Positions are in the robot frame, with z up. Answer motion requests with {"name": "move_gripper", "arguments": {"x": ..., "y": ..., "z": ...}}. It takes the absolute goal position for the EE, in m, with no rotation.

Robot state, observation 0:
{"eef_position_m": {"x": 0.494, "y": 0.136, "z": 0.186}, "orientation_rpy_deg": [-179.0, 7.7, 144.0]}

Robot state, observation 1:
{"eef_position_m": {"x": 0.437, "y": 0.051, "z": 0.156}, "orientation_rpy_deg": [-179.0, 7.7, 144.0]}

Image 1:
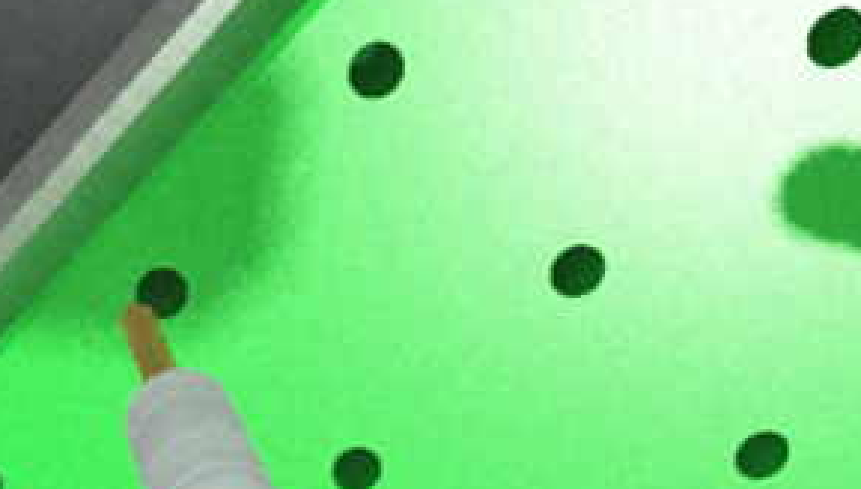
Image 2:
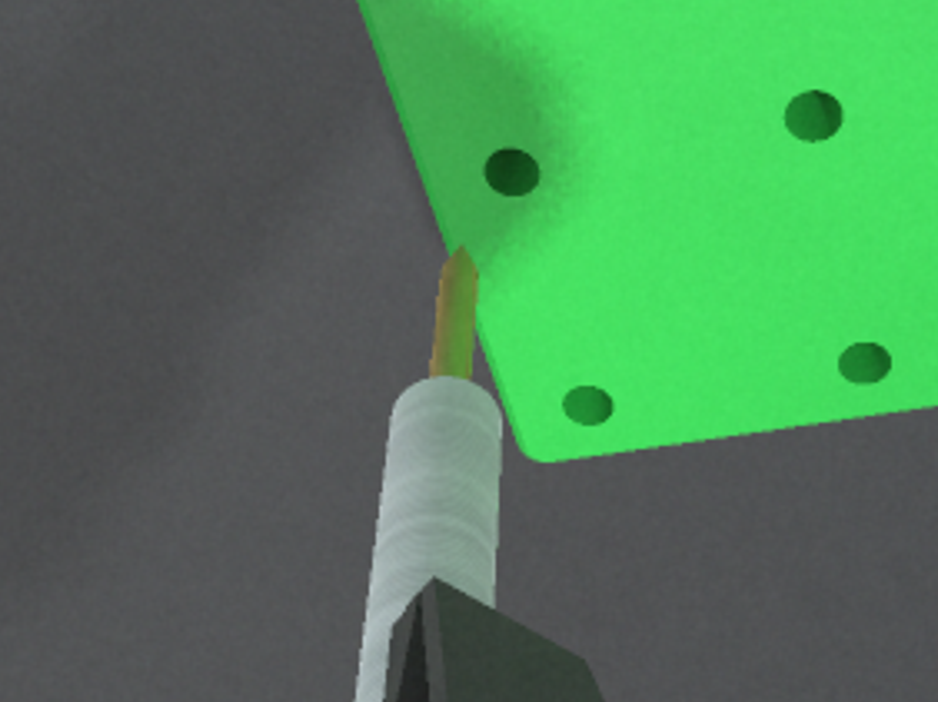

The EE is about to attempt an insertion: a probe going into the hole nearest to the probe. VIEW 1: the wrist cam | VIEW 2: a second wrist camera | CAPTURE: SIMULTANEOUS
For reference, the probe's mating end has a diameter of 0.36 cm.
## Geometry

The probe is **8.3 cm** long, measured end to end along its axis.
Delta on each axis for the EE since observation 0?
{"x": -0.057, "y": -0.085, "z": -0.030}
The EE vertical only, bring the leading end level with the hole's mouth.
{"name": "move_gripper", "arguments": {"x": 0.437, "y": 0.051, "z": 0.145}}
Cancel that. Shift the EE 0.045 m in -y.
{"name": "move_gripper", "arguments": {"x": 0.437, "y": 0.006, "z": 0.156}}
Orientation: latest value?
[-179.0, 7.7, 144.0]
